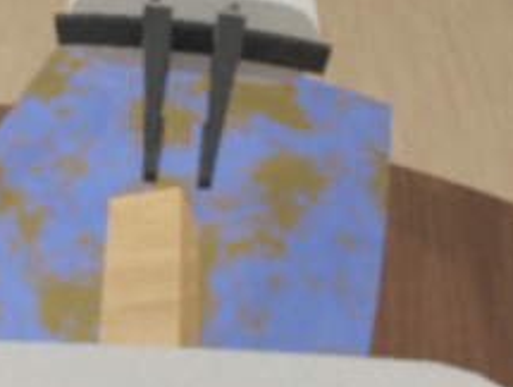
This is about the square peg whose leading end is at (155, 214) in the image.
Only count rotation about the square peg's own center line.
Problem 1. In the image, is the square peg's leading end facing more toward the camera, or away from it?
away
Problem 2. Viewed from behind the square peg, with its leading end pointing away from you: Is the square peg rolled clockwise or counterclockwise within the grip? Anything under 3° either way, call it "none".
counterclockwise
